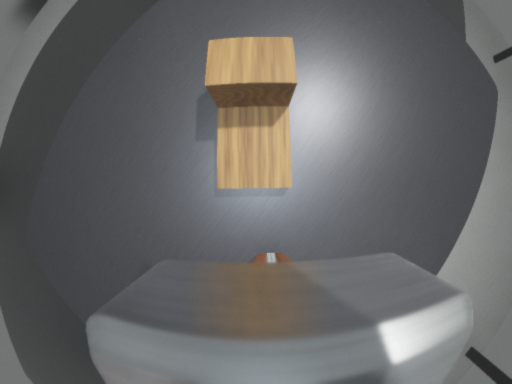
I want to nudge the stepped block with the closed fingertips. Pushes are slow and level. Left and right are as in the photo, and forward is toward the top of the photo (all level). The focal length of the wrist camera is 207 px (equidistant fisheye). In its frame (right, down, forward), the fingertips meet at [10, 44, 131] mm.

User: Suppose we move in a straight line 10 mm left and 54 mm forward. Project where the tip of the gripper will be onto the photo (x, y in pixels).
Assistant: [254, 175]

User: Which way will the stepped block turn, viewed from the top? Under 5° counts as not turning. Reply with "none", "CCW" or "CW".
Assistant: none

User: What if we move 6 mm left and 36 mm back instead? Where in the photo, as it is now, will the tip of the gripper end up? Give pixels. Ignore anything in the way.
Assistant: [261, 303]

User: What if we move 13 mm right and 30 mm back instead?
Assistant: [288, 297]

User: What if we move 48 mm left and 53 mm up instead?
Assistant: [167, 294]
